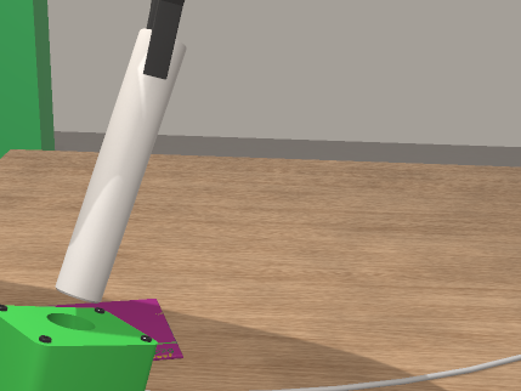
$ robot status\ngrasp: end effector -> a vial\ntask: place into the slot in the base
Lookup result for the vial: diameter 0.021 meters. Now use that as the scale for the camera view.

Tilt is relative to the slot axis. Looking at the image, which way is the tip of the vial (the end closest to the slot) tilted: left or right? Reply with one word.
left

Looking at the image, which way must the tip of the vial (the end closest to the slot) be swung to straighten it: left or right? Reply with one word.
right

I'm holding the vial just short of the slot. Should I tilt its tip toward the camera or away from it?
Away from the camera.
